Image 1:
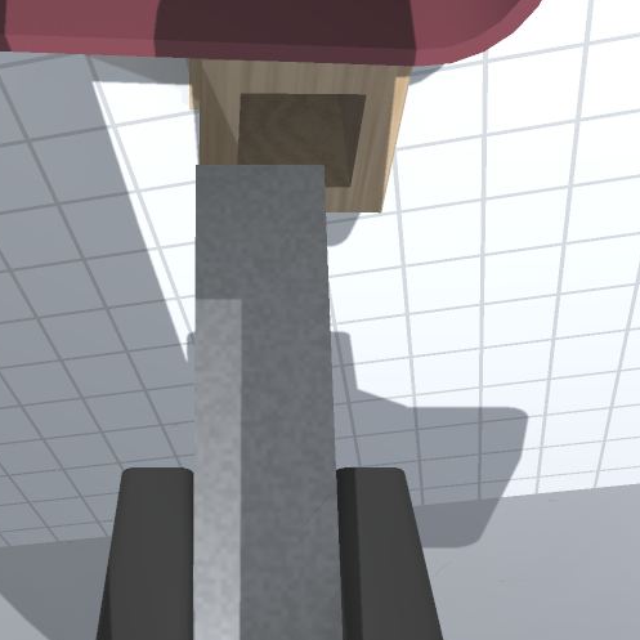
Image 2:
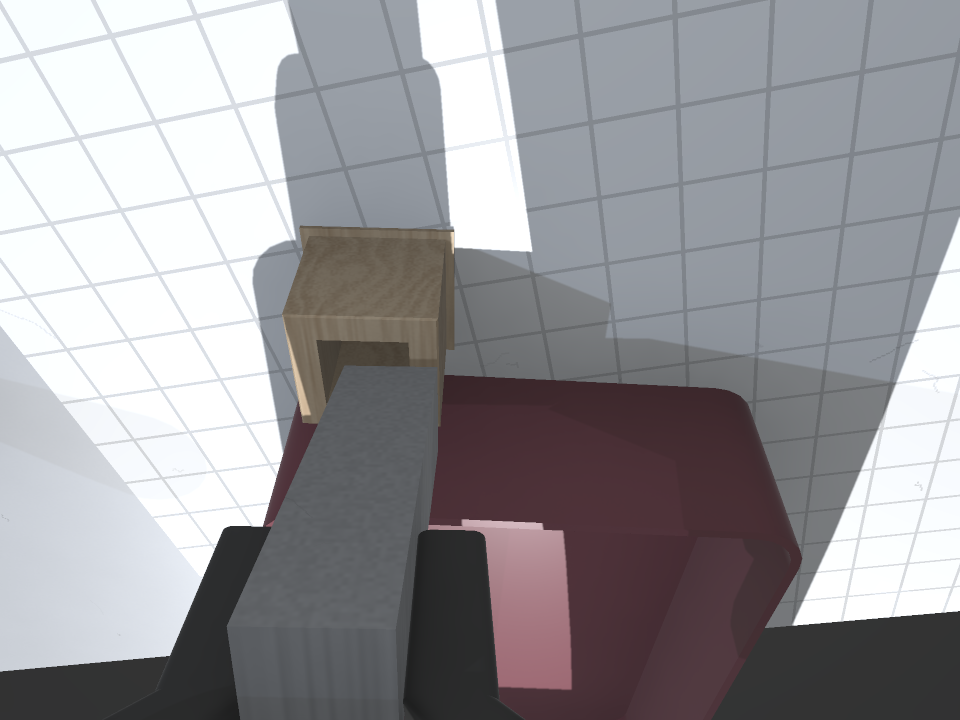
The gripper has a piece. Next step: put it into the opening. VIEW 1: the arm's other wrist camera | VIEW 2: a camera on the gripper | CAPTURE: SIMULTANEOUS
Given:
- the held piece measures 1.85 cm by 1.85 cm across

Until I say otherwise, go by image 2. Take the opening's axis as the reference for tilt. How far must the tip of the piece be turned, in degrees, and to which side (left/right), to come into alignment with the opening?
4 degrees, left
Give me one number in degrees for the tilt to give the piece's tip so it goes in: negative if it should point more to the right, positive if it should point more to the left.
+4°
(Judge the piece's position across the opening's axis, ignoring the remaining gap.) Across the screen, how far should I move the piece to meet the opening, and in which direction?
6.5 mm to the left
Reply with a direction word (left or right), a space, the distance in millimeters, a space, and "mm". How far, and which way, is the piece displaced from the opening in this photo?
right 6.5 mm
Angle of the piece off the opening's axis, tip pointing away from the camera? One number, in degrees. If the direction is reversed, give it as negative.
18
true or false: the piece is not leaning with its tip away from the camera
false
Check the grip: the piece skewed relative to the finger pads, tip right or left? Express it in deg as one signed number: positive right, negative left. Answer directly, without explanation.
0
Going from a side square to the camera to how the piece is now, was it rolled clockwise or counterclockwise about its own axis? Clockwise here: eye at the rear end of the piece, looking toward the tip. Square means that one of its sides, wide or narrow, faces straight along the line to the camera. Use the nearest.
counterclockwise
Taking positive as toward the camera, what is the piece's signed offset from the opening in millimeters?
+2.3 mm
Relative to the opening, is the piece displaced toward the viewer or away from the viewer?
Toward the viewer
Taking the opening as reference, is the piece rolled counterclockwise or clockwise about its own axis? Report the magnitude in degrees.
counterclockwise, 1°
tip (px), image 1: (256, 194)
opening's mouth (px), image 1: (298, 142)
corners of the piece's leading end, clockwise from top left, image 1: (195, 164), (324, 164), (311, 221), (197, 221)
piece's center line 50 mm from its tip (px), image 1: (262, 522)
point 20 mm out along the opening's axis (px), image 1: (305, 234)
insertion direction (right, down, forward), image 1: [0.00, -0.80, 0.60]
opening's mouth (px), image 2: (365, 375)
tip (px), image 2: (392, 408)
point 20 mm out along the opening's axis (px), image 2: (352, 444)
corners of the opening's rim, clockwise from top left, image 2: (316, 340), (408, 342), (412, 407), (326, 405)
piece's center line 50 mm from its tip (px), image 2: (350, 564)
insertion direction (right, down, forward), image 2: [0.02, -0.66, 0.75]
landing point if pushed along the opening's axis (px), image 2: (397, 372)
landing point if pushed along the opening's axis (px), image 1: (254, 147)
